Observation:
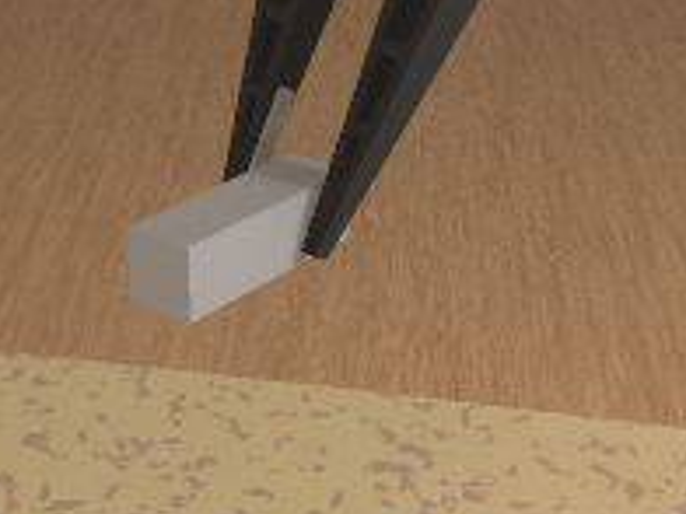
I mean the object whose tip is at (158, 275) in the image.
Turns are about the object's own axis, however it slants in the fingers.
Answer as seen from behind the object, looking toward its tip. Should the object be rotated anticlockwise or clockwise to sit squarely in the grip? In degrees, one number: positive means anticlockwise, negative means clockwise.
+6

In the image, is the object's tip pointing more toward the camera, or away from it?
Toward

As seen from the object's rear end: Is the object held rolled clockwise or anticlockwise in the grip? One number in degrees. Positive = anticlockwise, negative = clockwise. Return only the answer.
-6

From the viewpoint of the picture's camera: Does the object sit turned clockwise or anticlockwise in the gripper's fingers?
Anticlockwise
